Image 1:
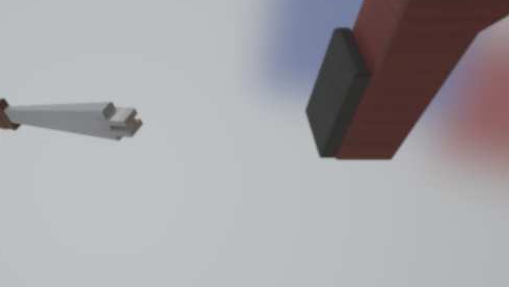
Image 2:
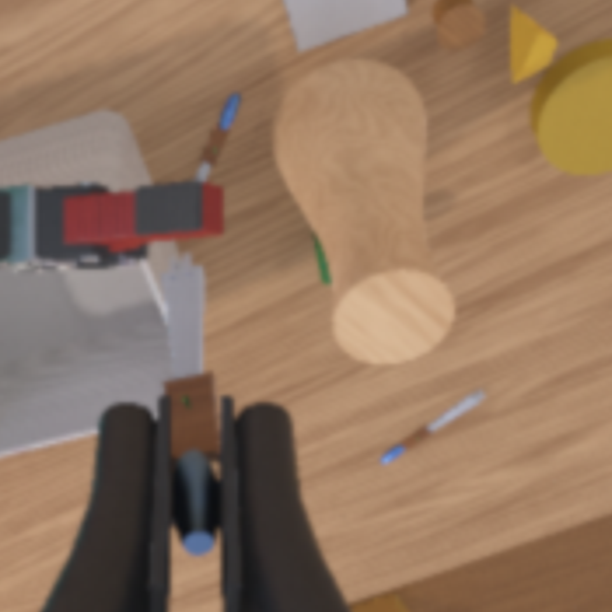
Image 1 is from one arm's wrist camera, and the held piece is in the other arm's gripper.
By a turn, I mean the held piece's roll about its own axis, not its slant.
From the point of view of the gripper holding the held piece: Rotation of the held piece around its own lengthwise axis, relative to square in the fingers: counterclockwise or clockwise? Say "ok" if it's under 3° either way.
Counterclockwise
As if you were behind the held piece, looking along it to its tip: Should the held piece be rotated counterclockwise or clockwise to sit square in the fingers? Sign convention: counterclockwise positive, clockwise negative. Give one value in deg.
-13
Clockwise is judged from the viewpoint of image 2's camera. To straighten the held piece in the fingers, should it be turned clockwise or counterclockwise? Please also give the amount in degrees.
Clockwise, 13°
